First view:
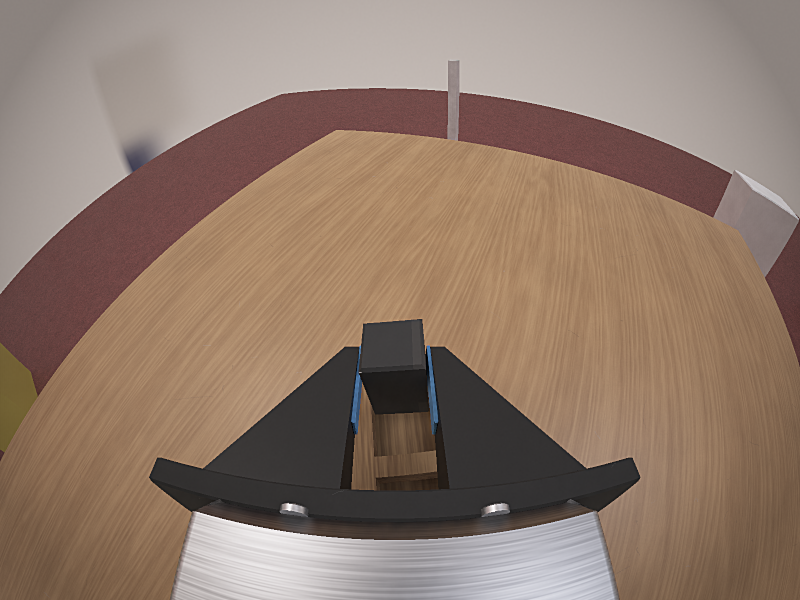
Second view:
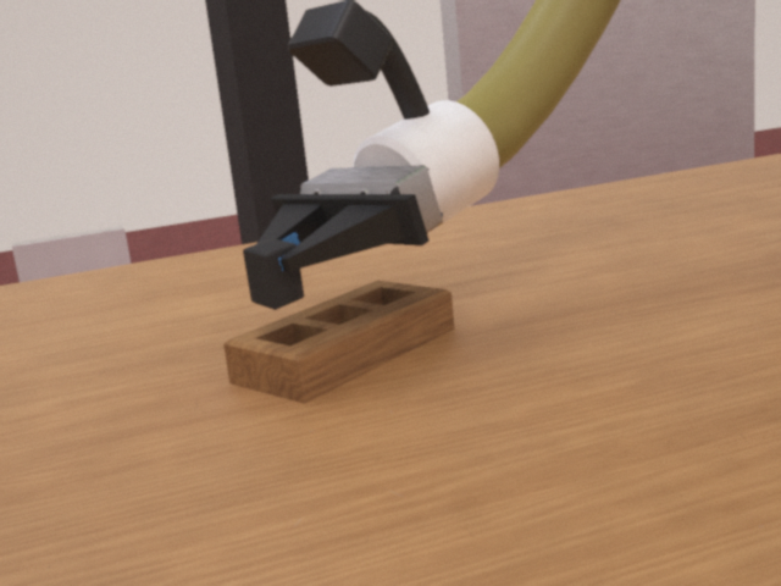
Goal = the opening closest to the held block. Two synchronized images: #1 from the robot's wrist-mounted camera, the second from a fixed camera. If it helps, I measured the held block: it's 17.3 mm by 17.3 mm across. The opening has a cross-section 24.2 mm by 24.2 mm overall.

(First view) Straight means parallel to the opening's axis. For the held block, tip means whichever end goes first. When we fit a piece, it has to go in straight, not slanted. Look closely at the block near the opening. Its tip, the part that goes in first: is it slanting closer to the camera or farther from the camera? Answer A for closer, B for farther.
A
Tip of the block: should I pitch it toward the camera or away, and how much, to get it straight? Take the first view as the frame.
Away, 4.2°
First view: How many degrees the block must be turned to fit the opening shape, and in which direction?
5.0° counterclockwise
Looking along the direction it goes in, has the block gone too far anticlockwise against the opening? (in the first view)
No
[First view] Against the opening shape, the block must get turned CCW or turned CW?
CCW
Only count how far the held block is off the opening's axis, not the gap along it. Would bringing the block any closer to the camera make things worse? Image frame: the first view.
No
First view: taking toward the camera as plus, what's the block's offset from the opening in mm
-4.9 mm
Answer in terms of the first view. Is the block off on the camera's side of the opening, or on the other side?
the other side
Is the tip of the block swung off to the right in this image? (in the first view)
Yes.
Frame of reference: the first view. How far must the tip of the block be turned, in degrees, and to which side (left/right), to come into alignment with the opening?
3.6 degrees, left
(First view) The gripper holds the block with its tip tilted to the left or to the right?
The tip is tilted to the right.
